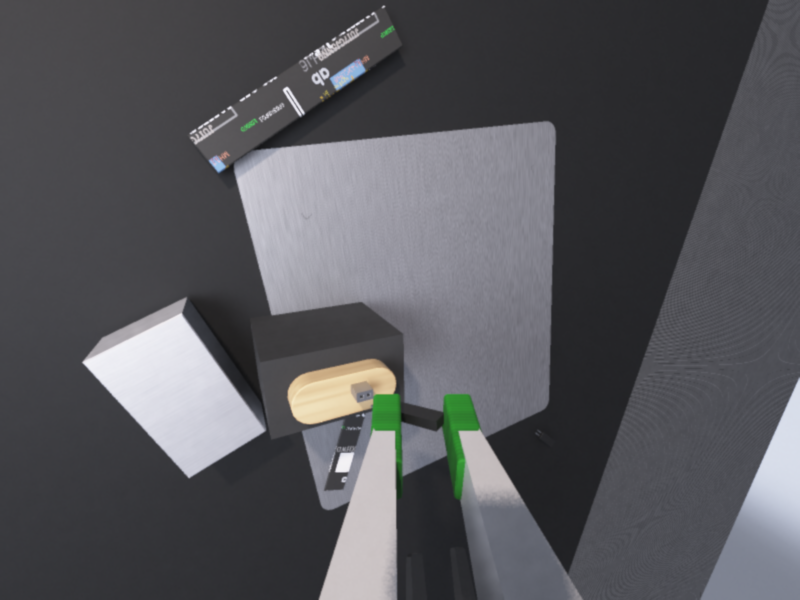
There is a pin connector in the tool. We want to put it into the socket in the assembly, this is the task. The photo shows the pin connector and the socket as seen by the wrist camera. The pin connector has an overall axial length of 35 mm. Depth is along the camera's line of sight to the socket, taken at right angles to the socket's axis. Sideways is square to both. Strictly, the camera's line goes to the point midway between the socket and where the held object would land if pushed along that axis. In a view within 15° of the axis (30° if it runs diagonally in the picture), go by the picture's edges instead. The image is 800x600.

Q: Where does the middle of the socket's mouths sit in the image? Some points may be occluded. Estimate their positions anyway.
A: (365, 396)
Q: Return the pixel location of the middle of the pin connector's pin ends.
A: (373, 404)
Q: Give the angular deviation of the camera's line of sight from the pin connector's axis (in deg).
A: 53.4
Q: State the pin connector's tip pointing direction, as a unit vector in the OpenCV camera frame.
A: [-0.81, -0.03, 0.59]
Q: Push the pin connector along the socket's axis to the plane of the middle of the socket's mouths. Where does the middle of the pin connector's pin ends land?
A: (365, 392)
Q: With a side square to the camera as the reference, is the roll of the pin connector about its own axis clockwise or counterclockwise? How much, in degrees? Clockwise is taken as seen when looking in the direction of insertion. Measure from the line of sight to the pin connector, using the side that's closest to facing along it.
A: Unclear from this view: probably between 18.0 degrees counterclockwise and 50.0 degrees counterclockwise. A closer look or another angle would help.
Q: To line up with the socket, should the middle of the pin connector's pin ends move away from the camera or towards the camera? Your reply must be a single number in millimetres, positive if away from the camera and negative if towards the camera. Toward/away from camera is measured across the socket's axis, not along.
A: 1.7
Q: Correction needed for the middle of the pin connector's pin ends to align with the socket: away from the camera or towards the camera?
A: away
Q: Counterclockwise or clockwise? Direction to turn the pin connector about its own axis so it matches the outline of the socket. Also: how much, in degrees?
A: Hard to tell from this view: somewhere between 21.0 degrees clockwise and 11.0 degrees counterclockwise. A closer look or another angle would help.
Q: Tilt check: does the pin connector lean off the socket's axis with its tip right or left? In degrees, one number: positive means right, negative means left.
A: -29.9
